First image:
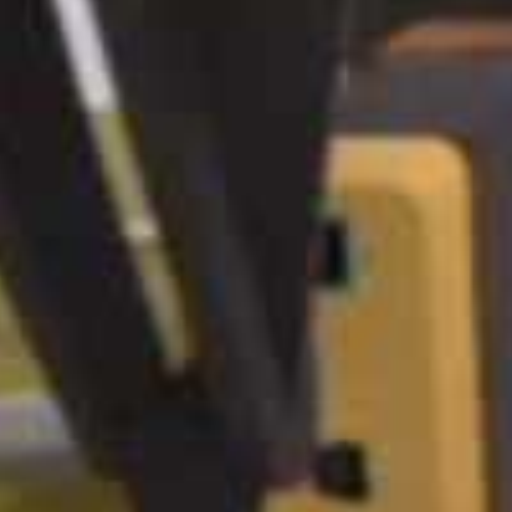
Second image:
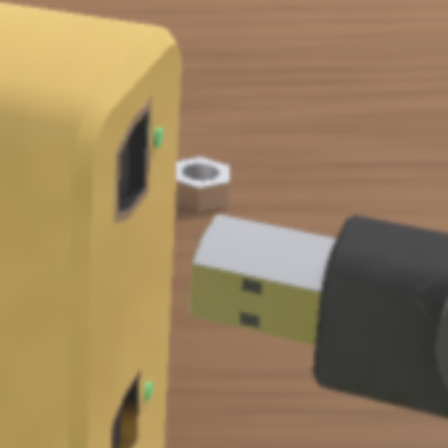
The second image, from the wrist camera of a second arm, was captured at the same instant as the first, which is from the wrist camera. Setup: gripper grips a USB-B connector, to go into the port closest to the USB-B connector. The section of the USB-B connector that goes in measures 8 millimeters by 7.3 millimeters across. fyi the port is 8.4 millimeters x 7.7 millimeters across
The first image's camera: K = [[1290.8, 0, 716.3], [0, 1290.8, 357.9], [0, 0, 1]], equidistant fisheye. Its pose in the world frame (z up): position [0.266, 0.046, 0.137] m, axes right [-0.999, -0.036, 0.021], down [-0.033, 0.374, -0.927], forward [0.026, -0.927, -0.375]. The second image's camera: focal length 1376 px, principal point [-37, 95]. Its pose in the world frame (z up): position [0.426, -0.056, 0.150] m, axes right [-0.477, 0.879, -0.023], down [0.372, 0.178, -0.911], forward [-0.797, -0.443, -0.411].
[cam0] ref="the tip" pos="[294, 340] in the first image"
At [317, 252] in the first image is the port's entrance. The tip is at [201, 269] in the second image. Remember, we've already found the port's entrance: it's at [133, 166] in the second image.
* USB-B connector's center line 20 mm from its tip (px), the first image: [239, 409]
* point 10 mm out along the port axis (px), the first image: [292, 279]
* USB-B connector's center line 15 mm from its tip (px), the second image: [365, 306]
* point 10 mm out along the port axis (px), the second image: [237, 186]
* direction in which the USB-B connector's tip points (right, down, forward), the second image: [-0.90, -0.16, 0.41]
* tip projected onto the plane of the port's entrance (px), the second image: [125, 252]
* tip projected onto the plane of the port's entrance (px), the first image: [312, 318]

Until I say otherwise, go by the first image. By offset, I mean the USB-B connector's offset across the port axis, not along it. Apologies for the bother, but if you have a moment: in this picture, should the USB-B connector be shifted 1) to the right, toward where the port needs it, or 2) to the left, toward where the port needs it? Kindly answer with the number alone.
1

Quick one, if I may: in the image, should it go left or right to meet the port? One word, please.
right

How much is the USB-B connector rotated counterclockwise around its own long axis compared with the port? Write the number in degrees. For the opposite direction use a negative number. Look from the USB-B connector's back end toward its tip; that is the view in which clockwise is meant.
0

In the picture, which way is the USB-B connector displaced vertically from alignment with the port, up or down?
Down

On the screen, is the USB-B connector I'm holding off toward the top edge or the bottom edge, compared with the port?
bottom

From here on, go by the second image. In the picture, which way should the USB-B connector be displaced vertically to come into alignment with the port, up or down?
Up

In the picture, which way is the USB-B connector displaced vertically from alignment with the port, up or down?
Down
